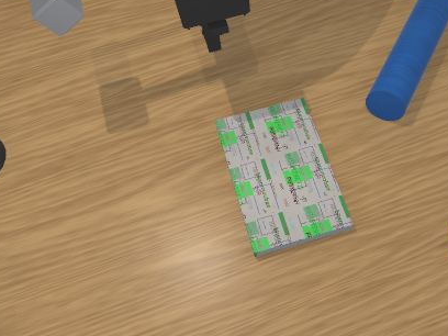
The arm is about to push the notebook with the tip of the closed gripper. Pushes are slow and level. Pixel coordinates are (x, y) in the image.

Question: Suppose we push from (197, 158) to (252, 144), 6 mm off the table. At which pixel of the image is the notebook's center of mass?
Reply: (280, 172)

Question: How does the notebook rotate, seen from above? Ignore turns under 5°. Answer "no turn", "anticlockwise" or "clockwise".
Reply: clockwise
